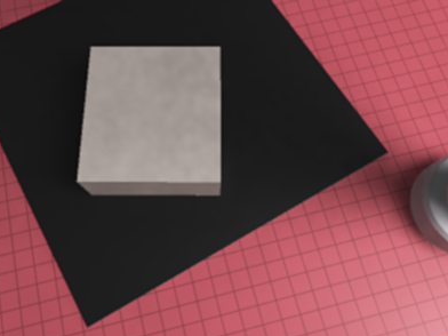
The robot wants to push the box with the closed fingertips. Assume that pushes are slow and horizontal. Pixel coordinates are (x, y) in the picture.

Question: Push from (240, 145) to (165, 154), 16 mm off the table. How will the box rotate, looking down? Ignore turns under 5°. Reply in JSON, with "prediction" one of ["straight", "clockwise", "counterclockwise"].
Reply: {"prediction": "clockwise"}
